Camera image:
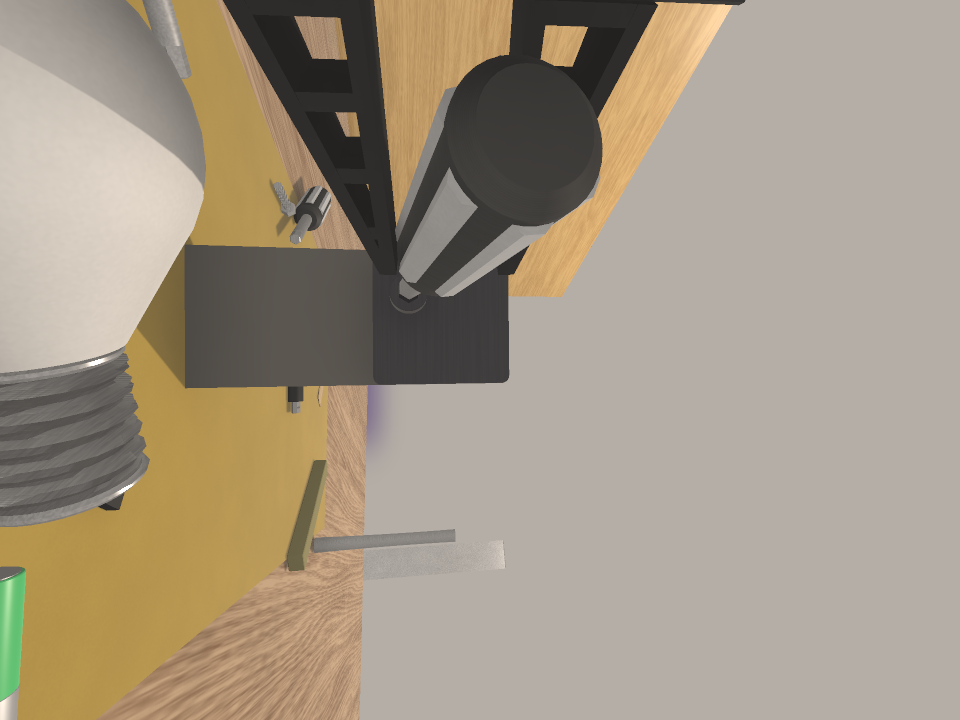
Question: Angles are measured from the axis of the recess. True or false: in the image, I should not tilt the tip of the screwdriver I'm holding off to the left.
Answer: True

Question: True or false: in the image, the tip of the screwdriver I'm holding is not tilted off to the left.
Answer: False

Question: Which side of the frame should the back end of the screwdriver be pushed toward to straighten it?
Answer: Left
